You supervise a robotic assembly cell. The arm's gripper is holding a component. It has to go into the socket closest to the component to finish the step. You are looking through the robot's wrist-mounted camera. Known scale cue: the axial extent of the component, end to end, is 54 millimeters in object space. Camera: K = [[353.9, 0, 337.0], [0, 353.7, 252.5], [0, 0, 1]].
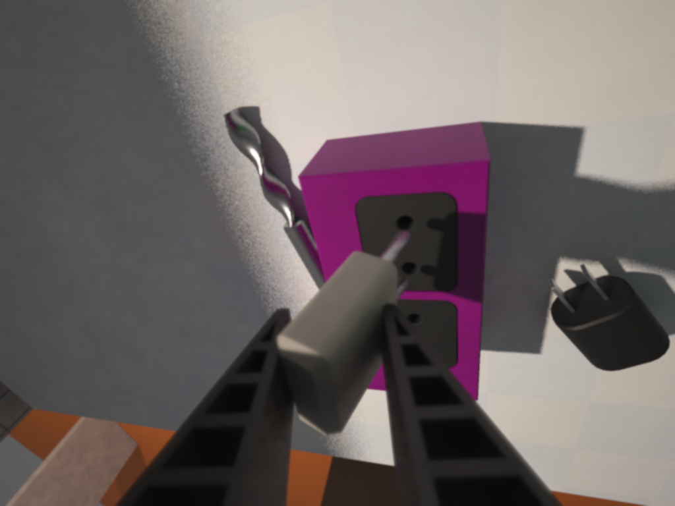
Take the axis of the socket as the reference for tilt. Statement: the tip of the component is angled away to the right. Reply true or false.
true
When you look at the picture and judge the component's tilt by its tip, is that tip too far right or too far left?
The tip is too far right.
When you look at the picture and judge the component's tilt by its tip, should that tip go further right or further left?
The tip should go further left.
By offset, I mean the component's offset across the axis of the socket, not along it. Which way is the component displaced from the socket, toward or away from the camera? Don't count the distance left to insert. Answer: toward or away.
toward
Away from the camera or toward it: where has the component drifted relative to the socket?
Toward it
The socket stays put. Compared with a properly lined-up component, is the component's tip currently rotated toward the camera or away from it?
The tip is rotated 5° toward the camera.
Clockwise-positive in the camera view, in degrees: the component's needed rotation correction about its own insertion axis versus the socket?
-7°
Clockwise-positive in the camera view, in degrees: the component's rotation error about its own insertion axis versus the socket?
7°
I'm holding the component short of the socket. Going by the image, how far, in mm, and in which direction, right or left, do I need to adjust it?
0.6 mm, right
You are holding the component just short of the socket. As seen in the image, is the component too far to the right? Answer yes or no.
No
